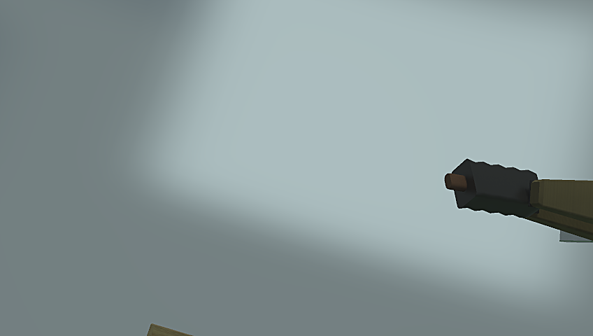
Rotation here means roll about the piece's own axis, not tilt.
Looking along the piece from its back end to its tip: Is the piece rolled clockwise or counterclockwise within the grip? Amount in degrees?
clockwise, 25.6°

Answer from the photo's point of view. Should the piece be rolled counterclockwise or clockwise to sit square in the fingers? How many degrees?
clockwise, 25.6°

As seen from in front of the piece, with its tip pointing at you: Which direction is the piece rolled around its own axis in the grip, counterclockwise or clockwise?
counterclockwise

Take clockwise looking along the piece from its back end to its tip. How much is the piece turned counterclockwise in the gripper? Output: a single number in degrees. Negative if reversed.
-25.6
